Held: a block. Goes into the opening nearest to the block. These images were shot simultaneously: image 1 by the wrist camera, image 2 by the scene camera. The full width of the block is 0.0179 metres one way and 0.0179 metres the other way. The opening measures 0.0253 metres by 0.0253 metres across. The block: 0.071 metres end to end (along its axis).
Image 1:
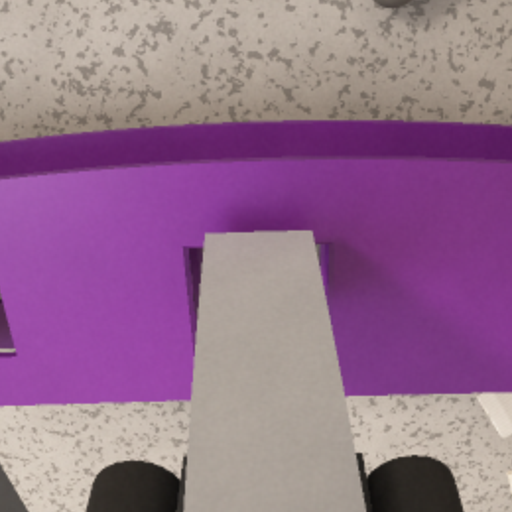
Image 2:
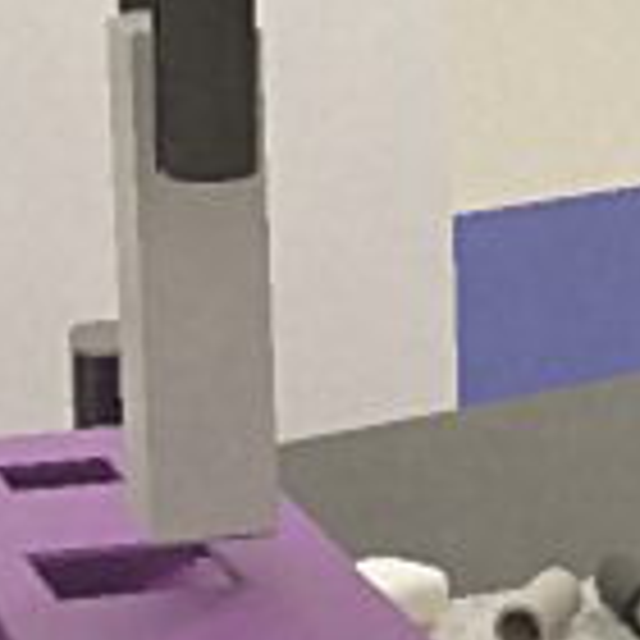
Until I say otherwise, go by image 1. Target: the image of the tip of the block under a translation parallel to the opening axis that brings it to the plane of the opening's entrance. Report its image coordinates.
(259, 262)
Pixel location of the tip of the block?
(259, 275)
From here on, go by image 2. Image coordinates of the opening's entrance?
(134, 567)
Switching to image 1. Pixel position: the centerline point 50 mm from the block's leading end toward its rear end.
(270, 481)
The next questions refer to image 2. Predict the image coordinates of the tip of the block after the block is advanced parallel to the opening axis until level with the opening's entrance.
(204, 561)
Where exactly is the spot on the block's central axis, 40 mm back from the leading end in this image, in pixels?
(191, 243)
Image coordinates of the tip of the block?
(202, 526)
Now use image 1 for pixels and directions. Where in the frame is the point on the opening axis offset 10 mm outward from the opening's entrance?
(260, 337)
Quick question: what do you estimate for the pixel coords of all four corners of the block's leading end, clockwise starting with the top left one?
(211, 236), (306, 233), (304, 312), (216, 315)
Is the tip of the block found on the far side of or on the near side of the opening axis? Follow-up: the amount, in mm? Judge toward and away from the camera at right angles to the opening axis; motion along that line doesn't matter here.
Near side, 10 mm
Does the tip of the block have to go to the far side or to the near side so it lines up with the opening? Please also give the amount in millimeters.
Far side, 10 mm
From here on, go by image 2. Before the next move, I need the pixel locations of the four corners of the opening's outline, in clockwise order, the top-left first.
(28, 554), (204, 538), (244, 581), (60, 599)
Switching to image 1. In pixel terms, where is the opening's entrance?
(260, 308)
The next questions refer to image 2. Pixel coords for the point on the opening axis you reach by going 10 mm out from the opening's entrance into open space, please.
(131, 497)
